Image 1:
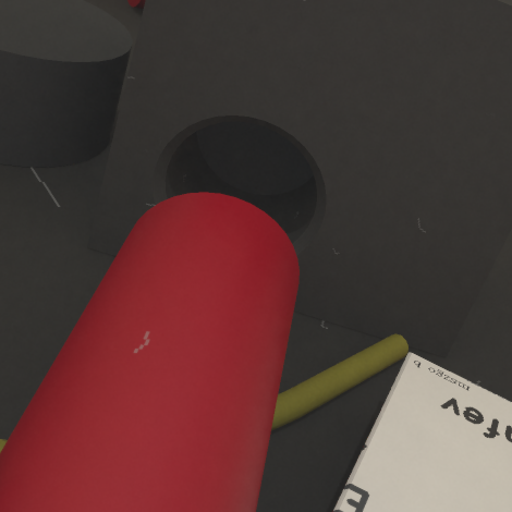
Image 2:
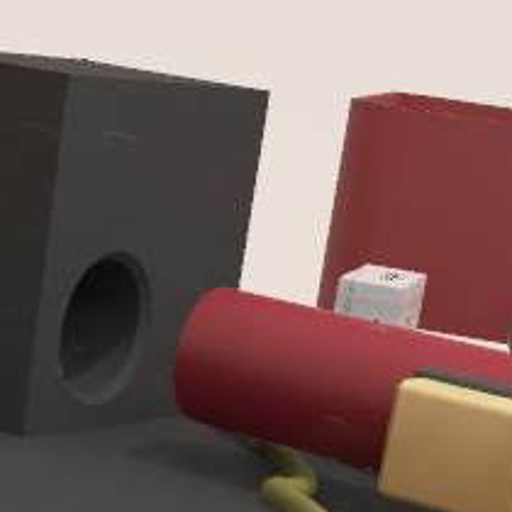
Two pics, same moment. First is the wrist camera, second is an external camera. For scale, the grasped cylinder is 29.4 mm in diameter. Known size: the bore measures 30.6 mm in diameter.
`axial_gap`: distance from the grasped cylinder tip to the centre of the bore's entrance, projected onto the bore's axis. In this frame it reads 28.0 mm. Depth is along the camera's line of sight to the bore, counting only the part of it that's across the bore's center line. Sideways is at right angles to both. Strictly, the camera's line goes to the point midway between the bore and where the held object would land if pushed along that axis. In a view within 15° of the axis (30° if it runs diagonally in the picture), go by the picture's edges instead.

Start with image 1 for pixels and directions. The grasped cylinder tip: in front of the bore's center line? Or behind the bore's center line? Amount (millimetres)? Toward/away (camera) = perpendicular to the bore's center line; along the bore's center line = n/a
0.0 mm

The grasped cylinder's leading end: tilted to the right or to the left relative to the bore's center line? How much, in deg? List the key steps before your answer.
Leading end at [212, 270]
30 mm back along its center line: [169, 385]
If it were straight, that would be at [169, 385]
The difference has a component of 0.0 px to the right
At about 7.47 px/mm, that's 0.0 / 7.47 = 0.0 mm
Its back end leans asin(0.0 / 30) = 0° that way
Final answer: 0°

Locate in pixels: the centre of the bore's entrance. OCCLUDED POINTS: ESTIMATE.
[239, 196]

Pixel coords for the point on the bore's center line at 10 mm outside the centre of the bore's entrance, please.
[231, 220]

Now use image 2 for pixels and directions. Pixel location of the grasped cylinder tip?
[212, 355]

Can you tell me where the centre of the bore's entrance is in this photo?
[107, 328]

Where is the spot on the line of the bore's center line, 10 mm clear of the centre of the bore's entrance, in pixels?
[143, 338]

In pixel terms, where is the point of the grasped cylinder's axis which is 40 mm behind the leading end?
[375, 396]

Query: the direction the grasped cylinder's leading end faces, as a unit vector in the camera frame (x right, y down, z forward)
[-0.80, -0.28, 0.52]

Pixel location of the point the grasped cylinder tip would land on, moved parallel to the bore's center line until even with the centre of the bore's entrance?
[107, 328]

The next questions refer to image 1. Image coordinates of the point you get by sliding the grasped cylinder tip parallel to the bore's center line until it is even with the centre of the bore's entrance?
[239, 196]

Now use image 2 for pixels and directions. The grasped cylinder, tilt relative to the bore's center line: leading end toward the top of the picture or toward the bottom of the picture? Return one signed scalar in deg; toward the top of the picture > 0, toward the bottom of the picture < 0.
0
